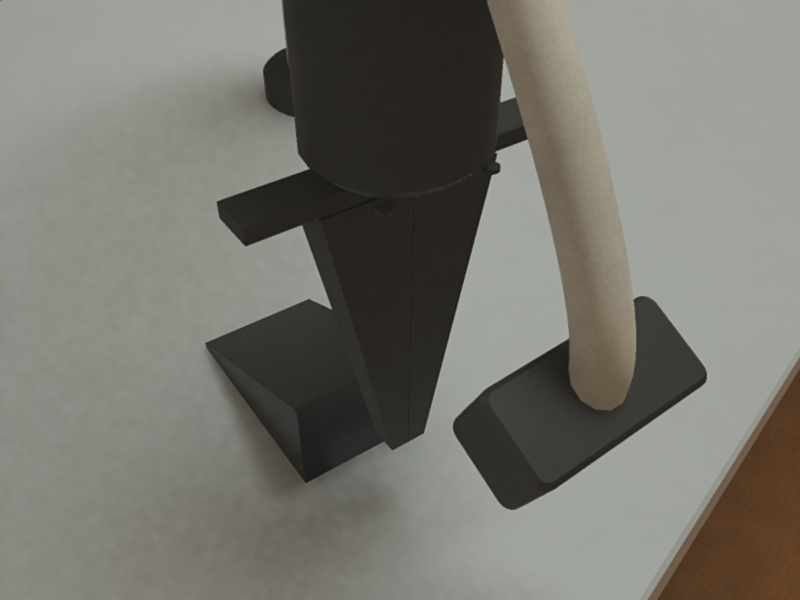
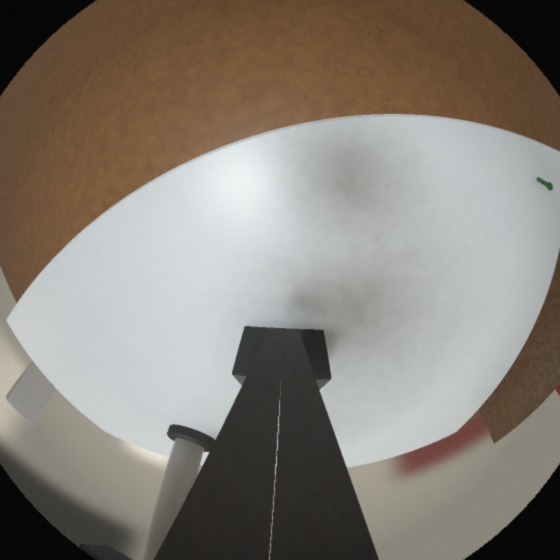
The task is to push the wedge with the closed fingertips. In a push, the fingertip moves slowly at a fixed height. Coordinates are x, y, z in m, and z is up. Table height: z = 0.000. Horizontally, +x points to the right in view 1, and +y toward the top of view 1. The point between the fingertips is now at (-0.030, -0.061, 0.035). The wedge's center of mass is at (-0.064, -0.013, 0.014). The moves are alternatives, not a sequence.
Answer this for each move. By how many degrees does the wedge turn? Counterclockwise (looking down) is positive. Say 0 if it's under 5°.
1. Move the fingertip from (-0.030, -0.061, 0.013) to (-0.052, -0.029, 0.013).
0
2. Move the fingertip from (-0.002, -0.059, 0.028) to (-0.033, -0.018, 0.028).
8
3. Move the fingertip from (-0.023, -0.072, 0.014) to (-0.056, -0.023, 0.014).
0
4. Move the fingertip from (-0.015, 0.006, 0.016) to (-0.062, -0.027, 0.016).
-29
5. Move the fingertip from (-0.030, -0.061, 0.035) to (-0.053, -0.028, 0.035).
0
